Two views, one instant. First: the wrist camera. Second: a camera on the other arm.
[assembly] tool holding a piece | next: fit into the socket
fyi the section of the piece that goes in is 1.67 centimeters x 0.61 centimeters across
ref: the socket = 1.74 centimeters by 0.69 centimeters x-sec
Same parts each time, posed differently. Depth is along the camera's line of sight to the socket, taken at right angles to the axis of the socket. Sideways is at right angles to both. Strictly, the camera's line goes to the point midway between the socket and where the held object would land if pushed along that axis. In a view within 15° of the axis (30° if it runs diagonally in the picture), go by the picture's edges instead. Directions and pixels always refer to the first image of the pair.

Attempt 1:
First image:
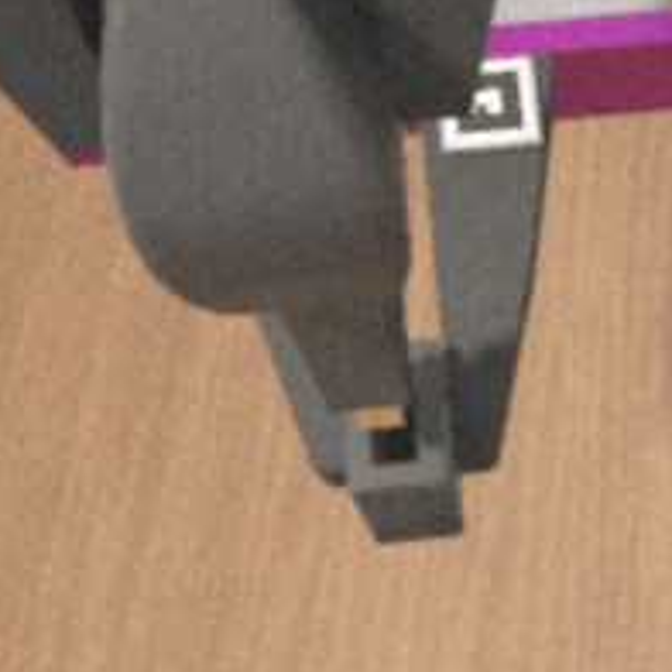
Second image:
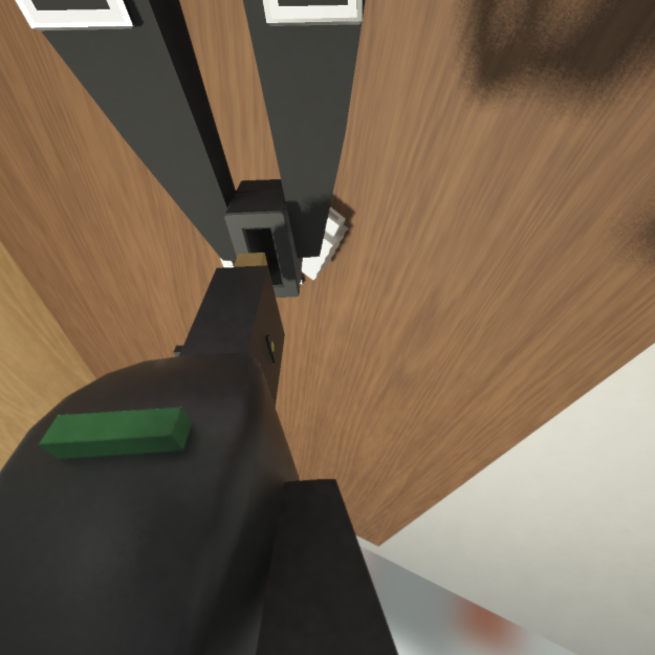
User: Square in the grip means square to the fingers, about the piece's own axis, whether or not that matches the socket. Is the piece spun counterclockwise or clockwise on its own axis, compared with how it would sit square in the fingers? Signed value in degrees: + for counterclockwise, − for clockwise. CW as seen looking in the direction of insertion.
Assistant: 0

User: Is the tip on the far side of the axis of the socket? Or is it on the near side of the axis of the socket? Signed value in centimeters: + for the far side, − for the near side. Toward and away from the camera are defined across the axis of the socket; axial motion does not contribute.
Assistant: 0.0

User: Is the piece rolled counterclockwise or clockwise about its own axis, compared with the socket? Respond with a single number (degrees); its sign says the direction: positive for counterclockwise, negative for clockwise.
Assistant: 0

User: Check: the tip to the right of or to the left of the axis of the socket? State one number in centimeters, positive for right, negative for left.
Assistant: 0.0

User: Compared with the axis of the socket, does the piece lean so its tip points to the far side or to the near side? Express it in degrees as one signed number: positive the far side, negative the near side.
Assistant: 0
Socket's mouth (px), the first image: (393,412)
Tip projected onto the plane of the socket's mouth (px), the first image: (393,412)

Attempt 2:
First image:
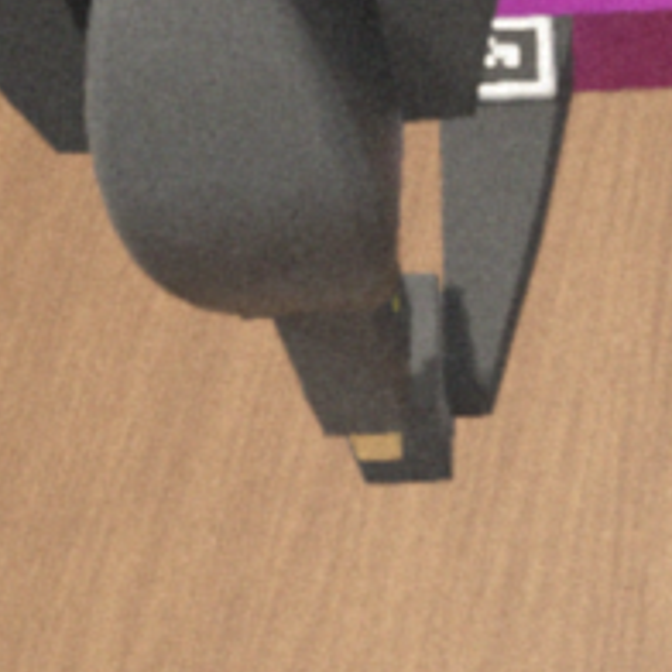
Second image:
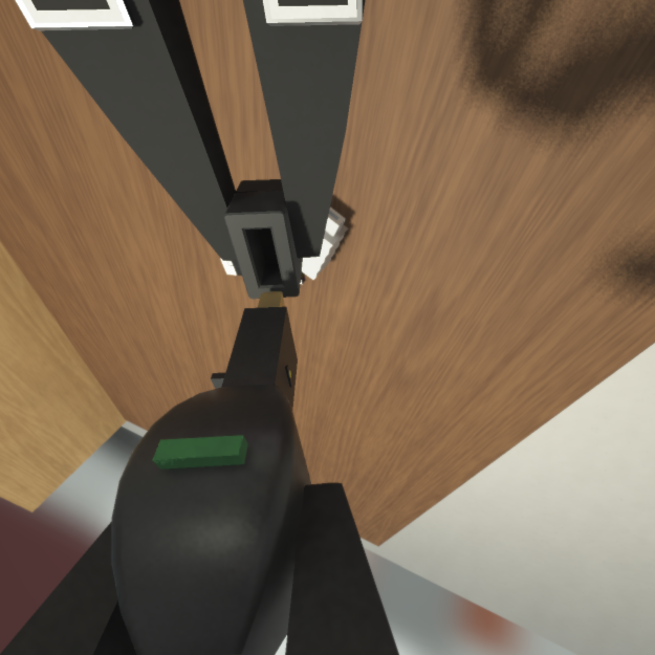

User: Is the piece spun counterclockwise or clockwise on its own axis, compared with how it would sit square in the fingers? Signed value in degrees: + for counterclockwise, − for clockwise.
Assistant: -4

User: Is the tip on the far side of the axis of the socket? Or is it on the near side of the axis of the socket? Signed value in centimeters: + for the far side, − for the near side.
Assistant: -1.6

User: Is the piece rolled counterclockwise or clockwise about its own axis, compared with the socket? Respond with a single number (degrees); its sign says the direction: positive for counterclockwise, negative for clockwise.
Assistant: -1

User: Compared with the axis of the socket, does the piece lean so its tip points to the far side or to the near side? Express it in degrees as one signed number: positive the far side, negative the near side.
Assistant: -1
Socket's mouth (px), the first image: (387,339)
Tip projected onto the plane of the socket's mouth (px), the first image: (388,426)

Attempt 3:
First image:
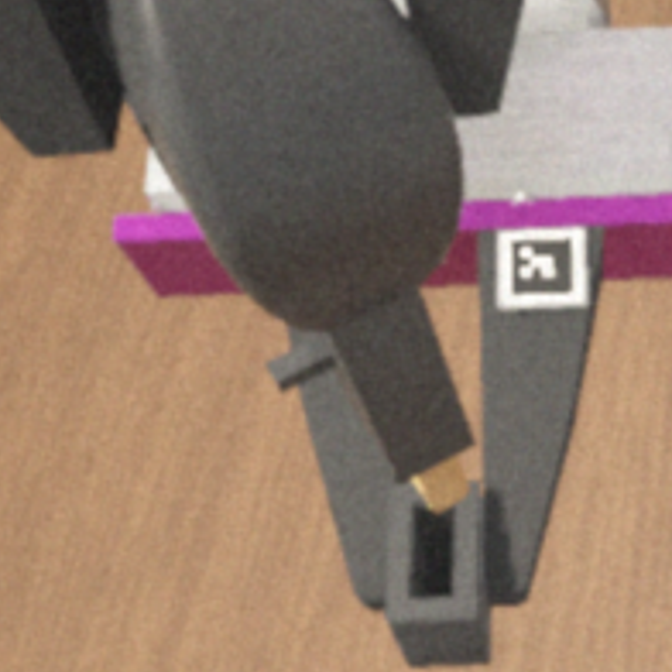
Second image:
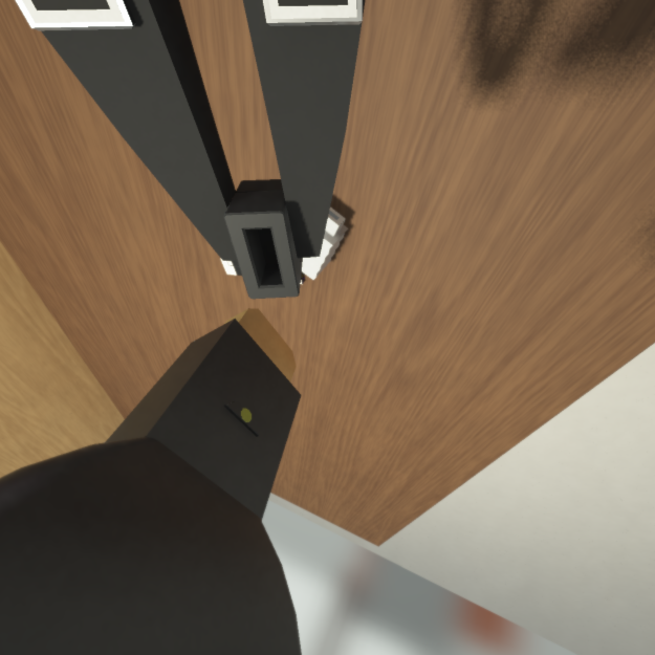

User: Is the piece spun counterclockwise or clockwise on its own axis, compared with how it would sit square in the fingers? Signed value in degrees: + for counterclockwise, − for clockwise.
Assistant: 24

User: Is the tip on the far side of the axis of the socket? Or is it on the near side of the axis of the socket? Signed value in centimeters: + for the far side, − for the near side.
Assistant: -0.3

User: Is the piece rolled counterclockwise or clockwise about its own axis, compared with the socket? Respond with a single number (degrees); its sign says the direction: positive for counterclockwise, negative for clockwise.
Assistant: 29

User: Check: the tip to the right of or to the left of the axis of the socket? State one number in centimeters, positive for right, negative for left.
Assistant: 0.3

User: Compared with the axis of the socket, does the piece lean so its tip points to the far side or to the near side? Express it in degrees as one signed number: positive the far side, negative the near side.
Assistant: -12
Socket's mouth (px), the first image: (433,548)
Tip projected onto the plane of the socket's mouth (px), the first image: (456,559)

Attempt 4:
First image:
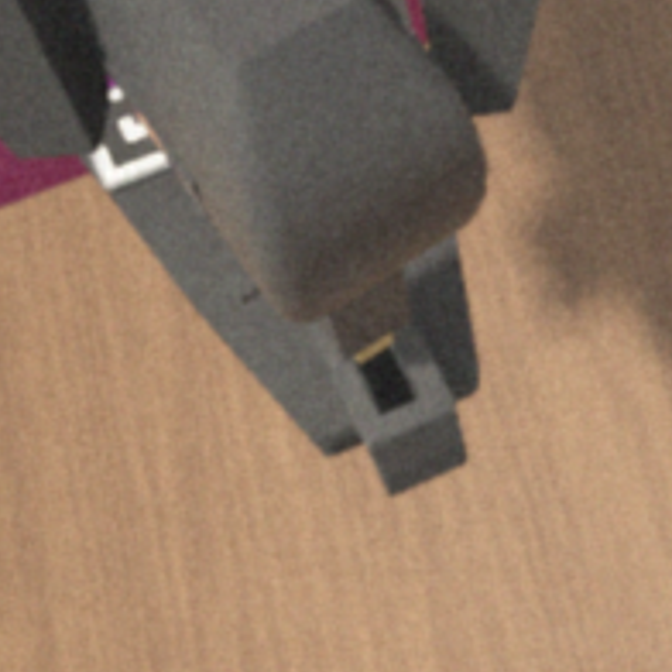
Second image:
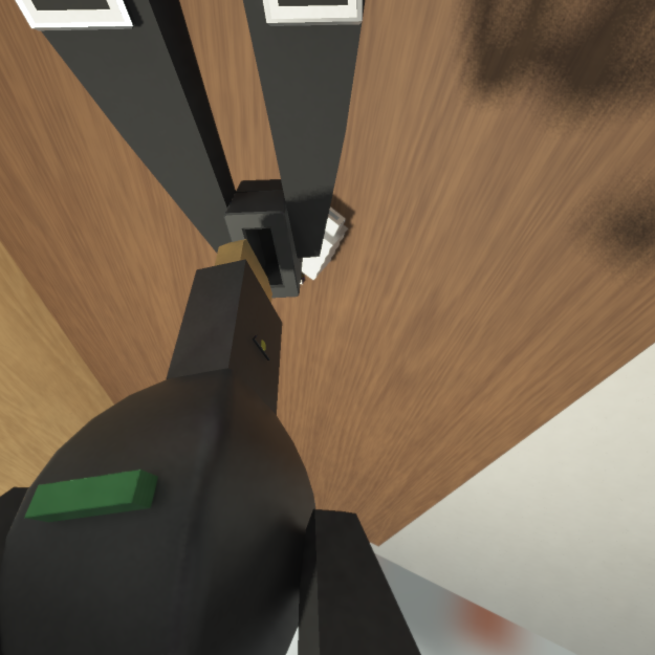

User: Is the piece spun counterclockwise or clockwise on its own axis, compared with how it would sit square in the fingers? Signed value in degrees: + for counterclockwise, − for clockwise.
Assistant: 30

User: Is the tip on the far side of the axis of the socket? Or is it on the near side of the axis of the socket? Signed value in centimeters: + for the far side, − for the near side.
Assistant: 0.4

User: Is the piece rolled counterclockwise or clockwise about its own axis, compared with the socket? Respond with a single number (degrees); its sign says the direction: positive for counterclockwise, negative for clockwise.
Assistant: 10

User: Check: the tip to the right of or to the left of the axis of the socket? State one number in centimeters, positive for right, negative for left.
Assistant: -0.2

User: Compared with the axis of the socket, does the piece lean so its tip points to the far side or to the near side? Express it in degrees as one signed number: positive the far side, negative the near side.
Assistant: 9
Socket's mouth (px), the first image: (379,360)
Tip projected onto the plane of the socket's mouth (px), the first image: (358,343)

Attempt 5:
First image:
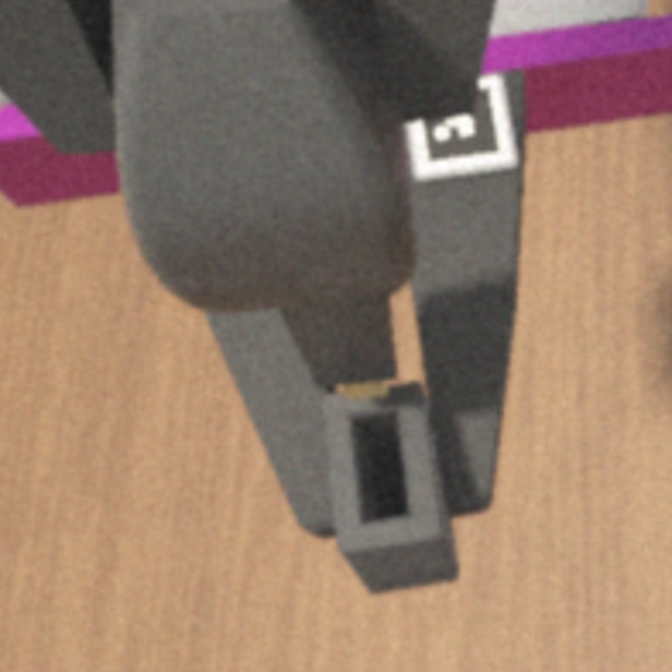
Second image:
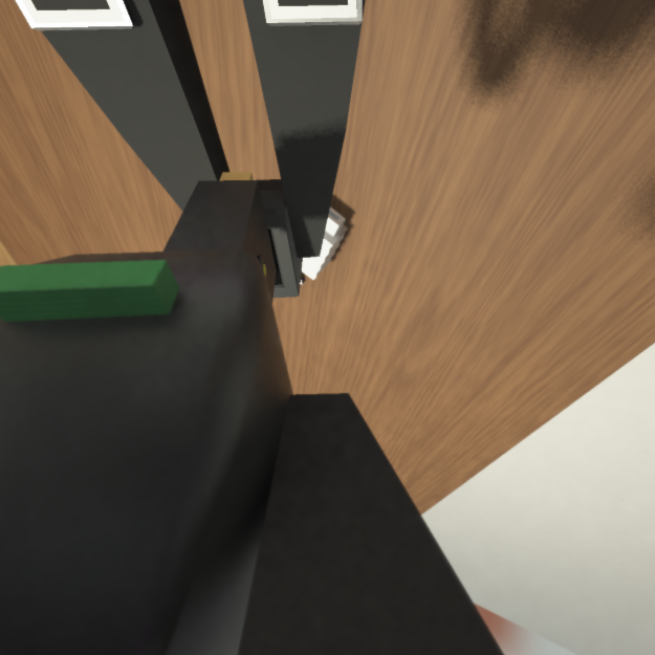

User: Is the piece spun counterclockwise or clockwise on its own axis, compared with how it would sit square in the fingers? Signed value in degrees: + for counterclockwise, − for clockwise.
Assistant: 1

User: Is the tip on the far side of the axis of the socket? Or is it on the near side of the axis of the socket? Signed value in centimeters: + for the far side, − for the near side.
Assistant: 1.6

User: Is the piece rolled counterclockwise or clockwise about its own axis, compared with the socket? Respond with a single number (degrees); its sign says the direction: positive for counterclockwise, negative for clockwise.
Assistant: -2

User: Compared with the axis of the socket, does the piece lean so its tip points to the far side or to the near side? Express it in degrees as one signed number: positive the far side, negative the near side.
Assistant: 3
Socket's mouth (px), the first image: (380,464)
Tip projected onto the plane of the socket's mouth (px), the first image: (370,366)

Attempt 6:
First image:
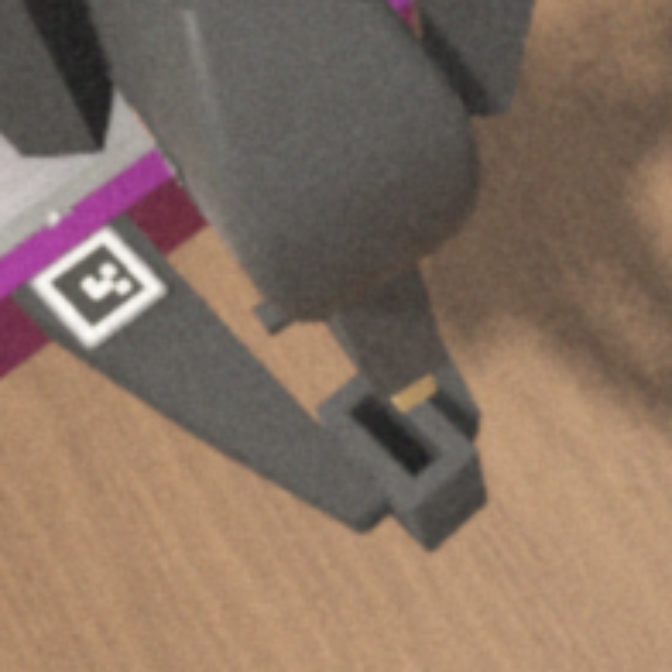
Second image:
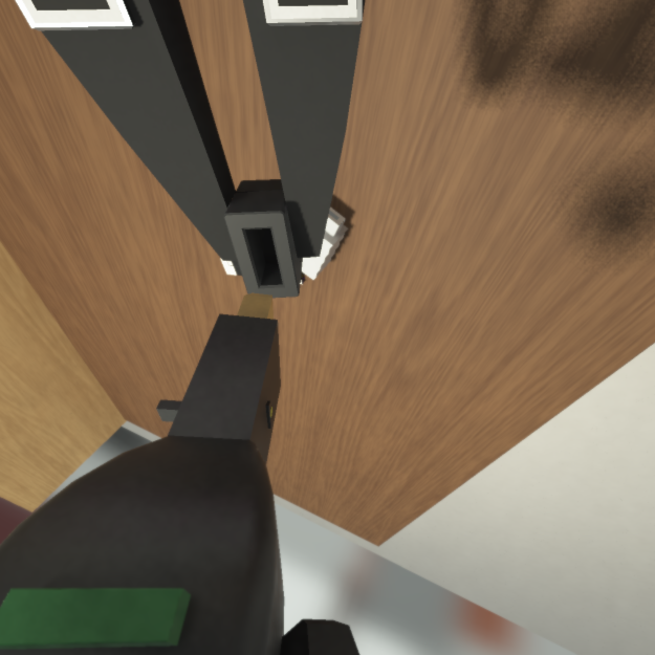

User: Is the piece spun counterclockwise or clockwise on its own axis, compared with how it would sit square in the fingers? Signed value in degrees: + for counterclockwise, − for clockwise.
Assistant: 29

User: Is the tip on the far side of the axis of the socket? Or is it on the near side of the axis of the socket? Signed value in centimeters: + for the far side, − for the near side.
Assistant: -0.2

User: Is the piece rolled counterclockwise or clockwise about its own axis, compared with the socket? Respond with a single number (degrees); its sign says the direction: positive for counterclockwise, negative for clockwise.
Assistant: -9

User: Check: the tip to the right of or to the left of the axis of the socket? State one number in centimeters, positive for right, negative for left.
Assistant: 0.3

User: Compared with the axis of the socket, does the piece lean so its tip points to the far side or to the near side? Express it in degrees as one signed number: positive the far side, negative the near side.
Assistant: 1
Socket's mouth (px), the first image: (395,429)
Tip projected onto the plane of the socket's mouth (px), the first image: (414,432)
